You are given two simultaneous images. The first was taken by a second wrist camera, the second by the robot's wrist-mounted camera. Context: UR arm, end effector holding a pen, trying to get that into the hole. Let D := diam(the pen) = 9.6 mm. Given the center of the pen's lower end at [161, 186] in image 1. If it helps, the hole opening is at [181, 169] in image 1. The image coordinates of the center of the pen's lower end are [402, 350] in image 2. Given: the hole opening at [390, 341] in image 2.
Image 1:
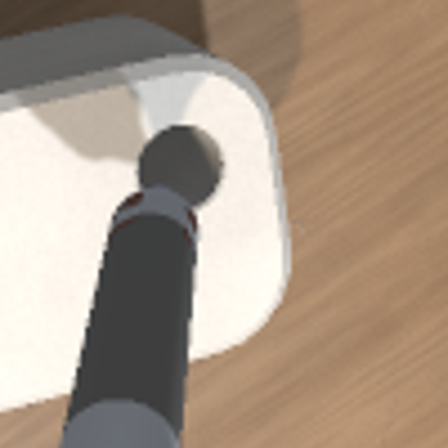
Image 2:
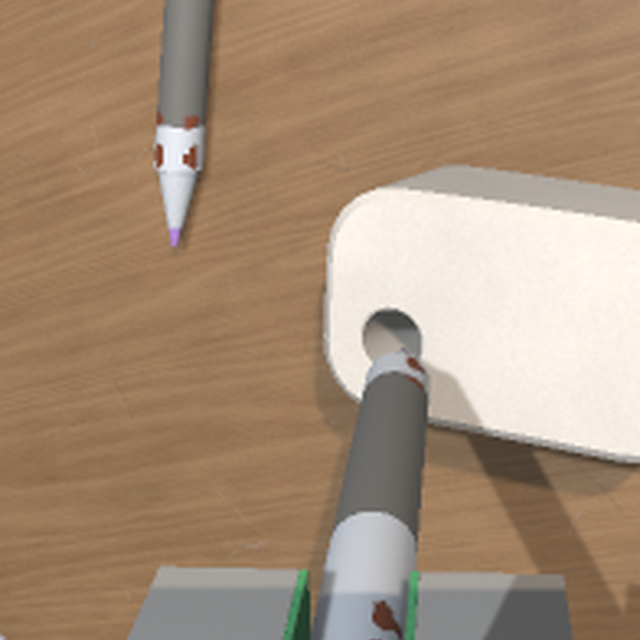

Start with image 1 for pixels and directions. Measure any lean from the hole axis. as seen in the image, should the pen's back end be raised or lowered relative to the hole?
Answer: it should be raised.

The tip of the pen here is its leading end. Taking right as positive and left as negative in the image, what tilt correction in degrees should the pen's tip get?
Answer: -20°
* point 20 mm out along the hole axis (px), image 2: [338, 374]
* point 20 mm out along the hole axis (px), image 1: [237, 211]
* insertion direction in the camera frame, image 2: [0.33, -0.39, 0.86]
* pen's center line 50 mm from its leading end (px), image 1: [135, 350]
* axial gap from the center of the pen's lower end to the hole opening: 4.3 mm
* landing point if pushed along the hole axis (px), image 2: [413, 344]
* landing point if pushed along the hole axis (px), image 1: [150, 178]

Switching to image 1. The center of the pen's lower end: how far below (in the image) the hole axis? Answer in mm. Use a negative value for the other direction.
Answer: 0.8
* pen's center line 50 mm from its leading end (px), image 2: [384, 473]
